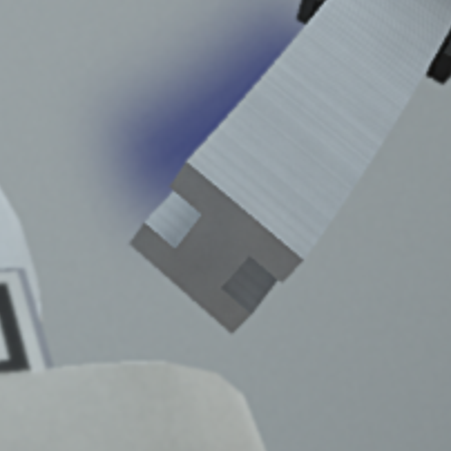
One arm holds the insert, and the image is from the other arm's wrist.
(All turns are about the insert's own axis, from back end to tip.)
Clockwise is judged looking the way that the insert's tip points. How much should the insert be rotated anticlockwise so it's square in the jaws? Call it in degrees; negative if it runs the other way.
-16
